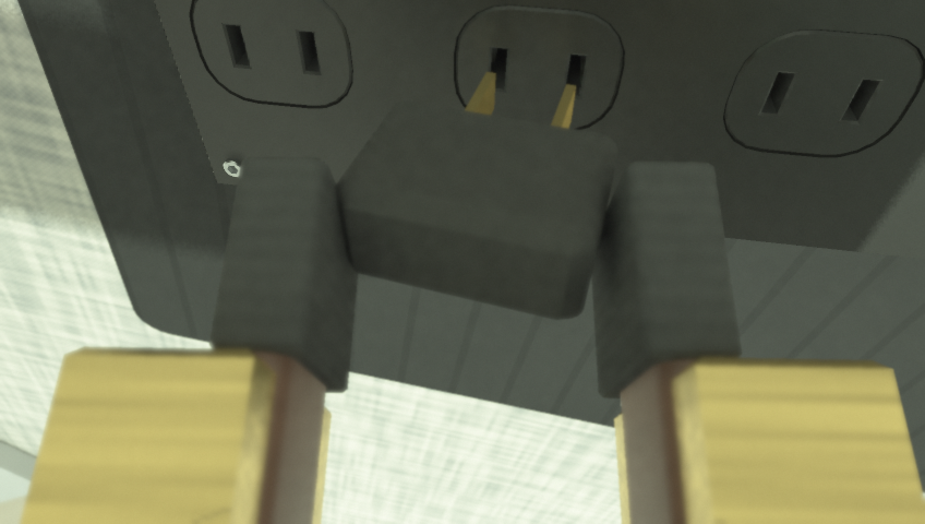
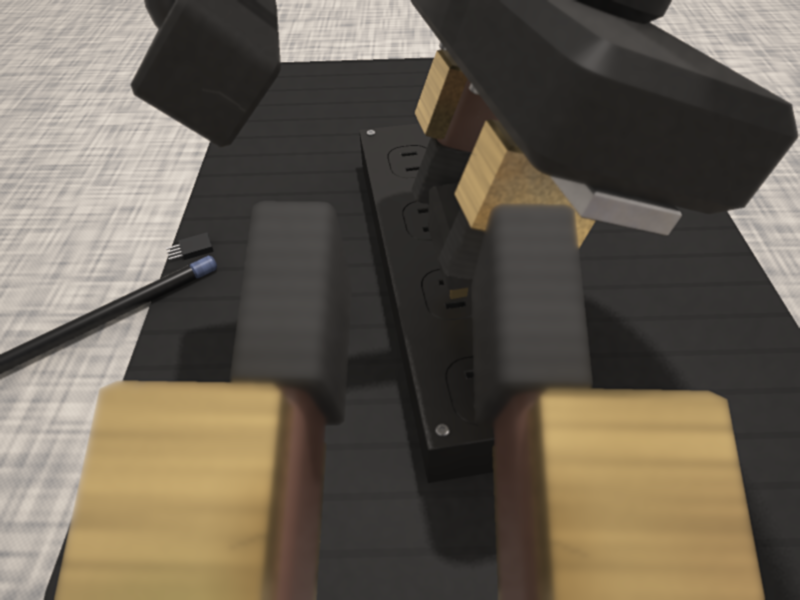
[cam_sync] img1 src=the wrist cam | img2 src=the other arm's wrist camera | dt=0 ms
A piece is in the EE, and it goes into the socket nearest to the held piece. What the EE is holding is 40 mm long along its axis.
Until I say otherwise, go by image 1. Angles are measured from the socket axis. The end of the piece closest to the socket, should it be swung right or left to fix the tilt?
It should be swung left.
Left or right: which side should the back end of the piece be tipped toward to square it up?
Right
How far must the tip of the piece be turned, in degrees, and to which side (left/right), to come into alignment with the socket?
9 degrees, left
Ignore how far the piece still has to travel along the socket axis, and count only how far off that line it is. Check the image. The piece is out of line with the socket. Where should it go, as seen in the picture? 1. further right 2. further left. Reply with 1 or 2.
1
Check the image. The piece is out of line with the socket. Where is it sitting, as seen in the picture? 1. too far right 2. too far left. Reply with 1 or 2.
2
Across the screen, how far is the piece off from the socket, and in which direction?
1 mm to the left
